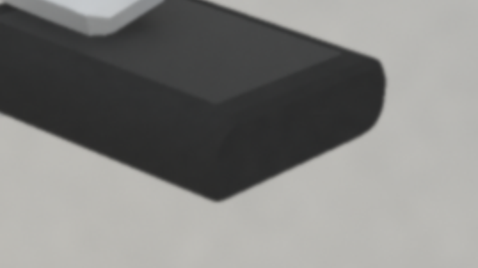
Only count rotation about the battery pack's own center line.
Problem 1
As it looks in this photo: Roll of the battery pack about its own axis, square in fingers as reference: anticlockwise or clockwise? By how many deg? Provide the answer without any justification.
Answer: 13° clockwise

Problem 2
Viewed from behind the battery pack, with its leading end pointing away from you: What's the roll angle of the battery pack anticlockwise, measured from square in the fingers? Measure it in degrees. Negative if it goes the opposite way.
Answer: 13

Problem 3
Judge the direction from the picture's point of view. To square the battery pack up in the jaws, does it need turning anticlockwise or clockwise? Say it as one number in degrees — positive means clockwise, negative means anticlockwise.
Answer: -13
